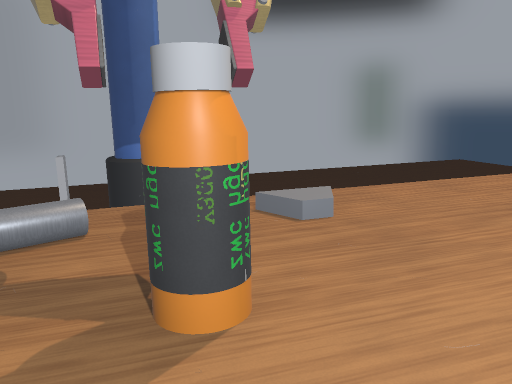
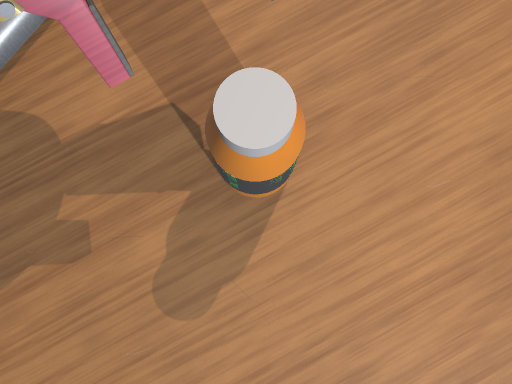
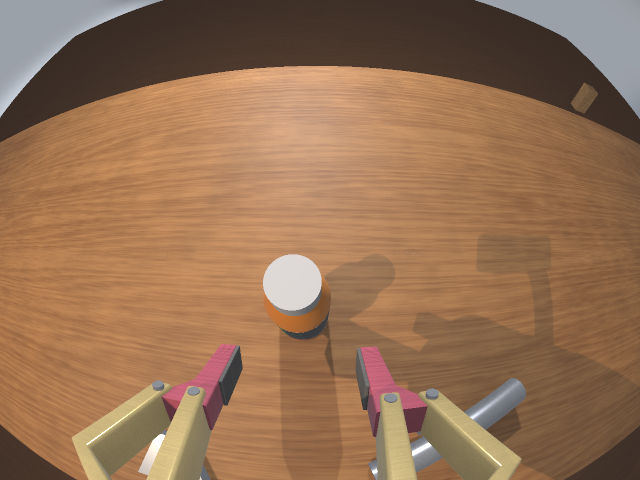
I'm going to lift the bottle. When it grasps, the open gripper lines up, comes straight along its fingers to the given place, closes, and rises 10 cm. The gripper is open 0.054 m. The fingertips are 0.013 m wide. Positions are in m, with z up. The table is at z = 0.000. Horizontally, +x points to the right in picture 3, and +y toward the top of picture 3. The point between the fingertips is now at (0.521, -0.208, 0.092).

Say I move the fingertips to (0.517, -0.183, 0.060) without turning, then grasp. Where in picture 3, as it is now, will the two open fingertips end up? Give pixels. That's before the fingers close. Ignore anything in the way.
(250, 317) and (340, 318)

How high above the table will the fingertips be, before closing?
0.060 m

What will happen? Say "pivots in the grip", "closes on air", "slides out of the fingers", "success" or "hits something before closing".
success
